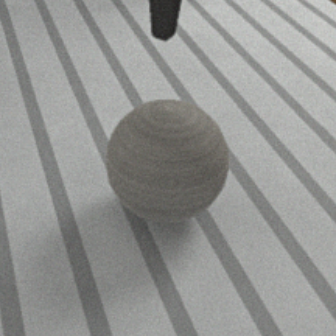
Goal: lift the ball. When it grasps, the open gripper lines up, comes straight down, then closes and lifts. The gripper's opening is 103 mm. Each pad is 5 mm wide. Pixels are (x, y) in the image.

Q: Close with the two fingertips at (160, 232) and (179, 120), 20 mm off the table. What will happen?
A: It's held firmly, and lifts cleanly.
